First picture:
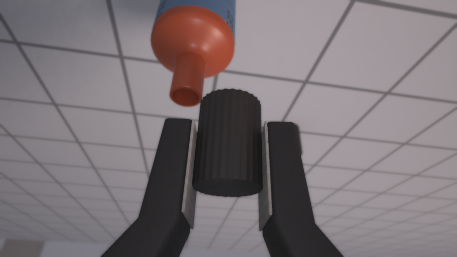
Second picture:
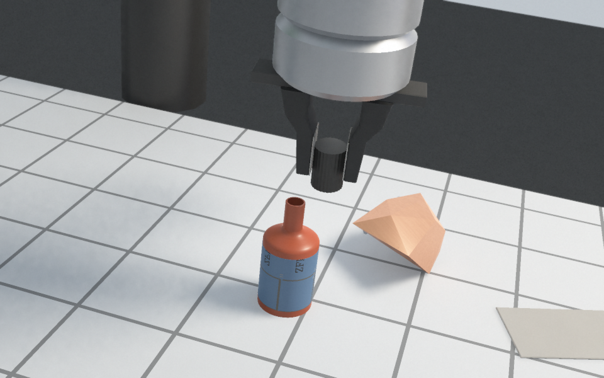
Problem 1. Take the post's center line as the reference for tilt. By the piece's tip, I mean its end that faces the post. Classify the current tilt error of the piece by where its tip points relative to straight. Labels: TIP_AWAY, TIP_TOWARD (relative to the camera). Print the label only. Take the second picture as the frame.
TIP_AWAY
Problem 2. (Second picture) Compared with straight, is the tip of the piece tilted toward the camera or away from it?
The tip is tilted 5.3° away from the camera.
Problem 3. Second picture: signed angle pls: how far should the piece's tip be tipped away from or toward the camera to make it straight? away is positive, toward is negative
-5.3°
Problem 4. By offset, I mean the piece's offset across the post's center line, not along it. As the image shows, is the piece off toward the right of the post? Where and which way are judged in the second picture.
Yes
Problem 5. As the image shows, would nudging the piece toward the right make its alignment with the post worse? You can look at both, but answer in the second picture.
Yes
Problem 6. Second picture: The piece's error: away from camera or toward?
Away from the camera.
